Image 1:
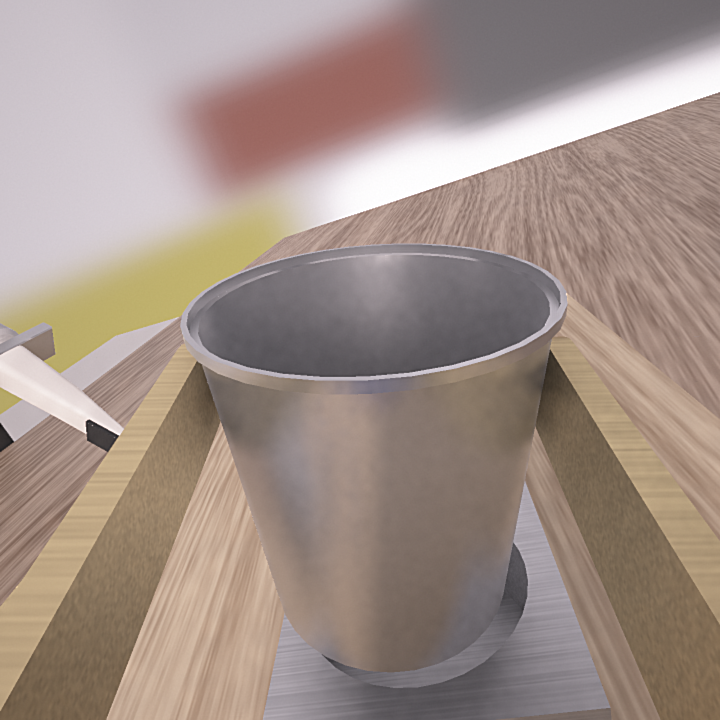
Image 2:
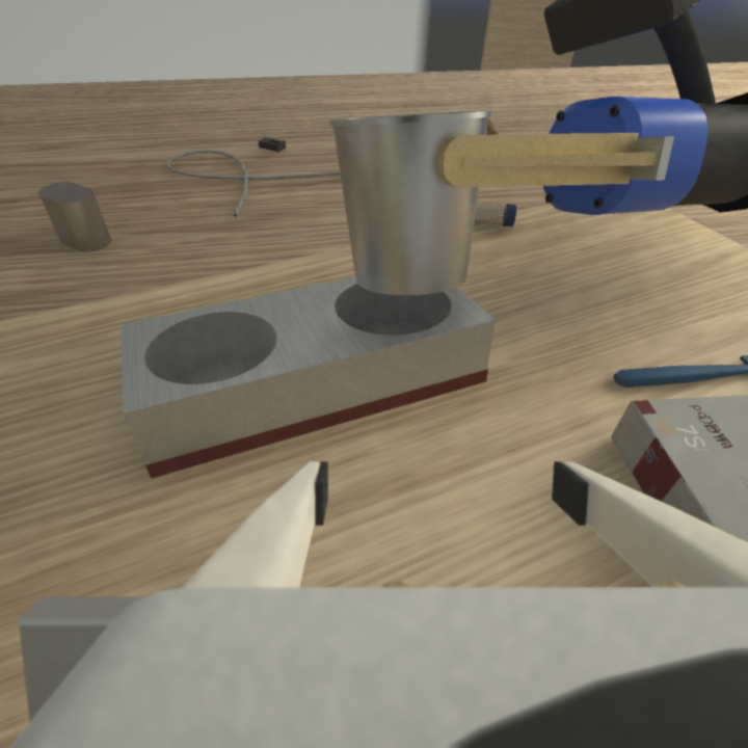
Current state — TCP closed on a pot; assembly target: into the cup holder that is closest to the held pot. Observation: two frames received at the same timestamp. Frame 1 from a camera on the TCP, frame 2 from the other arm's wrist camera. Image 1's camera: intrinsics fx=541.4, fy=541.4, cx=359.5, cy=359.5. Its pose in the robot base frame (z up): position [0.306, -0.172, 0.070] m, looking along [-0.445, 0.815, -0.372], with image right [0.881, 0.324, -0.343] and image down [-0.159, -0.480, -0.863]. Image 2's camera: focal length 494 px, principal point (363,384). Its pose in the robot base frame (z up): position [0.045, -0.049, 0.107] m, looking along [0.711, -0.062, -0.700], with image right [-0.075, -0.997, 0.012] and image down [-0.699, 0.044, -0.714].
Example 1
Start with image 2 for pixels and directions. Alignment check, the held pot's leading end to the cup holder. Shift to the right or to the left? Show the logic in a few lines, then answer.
Leading end at (410,277), cup holder at (392,303)
Gap along the axis ≈ 13.9 mm
Pushed straight in, it lands at (409,303)
Its miss has a component of 17.2 px to the right
Scale that way ≈ 2.02 px/mm
Offset = 17.2 / 2.02 = 8.5 mm
=> Left
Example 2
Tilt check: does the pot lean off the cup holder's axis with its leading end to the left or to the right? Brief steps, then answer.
Leading end at (410,277)
50 mm back along its center line: (409,163)
If it were straight, that would be at (414,167)
The difference has a component of 4.1 px to the left
At about 2.37 px/mm, that's 4.1 / 2.37 = 1.7 mm
Its back end leans asin(1.7 / 50) = 2° that way, so its leading end points to the right
=> Right
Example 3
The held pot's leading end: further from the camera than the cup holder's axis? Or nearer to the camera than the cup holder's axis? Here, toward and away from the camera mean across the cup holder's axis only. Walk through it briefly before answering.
Image 2: leading end at (410,277), cup holder at (392,303)
Image 1: leading end at (389,565), cup holder at (412,580)
Let g be the gap along the axis, d the offset away from image 2's camera, and s the offset to the right in image 2
s ≈ 8.5 mm
In image 2 it looks 12.4 mm out along the axis: 0.87 g + 0.49 d - 0.01 s = 12.4
In image 1 it looks -4.3 mm across the axis (right is positive): 0.82 d - 0.57 s = -4.3
Solving: g = 14.0 mm, d = 0.7 mm
=> Further
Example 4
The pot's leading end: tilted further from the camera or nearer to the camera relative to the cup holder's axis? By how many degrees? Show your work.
If it were straight, the pot would be seen about 64° from end-on
It's seen about 73° from end-on
Its back end leans 73 - 64 = 9° further from the camera, so its leading end points nearer to the camera
=> Nearer, 9°
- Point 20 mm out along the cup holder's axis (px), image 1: (396,520)
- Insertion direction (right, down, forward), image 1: [0.24, 0.89, 0.39]
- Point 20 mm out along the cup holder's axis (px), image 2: (392,266)
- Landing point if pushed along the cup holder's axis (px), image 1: (401,607)
